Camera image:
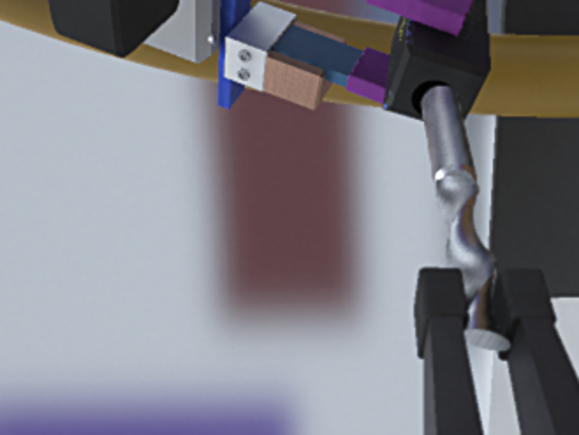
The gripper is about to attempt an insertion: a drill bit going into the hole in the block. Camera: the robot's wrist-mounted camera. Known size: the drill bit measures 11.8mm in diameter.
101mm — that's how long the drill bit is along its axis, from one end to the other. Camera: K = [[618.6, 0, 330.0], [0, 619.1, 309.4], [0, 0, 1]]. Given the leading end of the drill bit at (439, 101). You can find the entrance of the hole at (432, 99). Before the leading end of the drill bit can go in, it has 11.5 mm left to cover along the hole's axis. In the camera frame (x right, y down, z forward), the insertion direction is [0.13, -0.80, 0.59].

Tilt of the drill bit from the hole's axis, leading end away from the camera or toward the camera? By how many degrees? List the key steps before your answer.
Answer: If it were straight, the drill bit would be seen about 35° from end-on
It's seen about 29° from end-on
Its tail end leans 35 - 29 = 6° toward the camera, so its leading end points away from the camera
Answer: Away, 6°
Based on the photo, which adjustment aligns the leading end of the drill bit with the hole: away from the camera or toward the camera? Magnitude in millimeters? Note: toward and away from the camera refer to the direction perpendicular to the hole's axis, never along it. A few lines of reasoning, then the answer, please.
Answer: Leading end at (439, 101), hole at (432, 99)
Gap along the axis ≈ 11.5 mm
Pushed straight in, it lands at (440, 80)
Its miss has a component of 18.5 px toward the camera
Scale that way ≈ 2.62 px/mm
Offset = 18.5 / 2.62 = 7.1 mm
Answer: Away, 7.1 mm
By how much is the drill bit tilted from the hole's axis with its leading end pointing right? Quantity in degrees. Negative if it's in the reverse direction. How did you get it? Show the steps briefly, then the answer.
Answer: Leading end at (439, 101)
50 mm back along its center line: (457, 194)
If it were straight, that would be at (434, 210)
The difference has a component of 22.1 px right
At about 3.76 px/mm, that's 22.1 / 3.76 = 5.9 mm
Its tail end leans asin(5.9 / 50) = 7° that way, so its leading end points left
Answer: -7
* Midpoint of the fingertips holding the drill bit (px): (475, 290)
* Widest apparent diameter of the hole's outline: 44 px
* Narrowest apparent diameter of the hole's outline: 37 px
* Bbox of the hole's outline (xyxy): [411, 79, 455, 117]
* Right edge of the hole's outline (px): (454, 99)
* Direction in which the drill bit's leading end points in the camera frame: [0.03, -0.72, 0.69]
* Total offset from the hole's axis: 7.4 mm
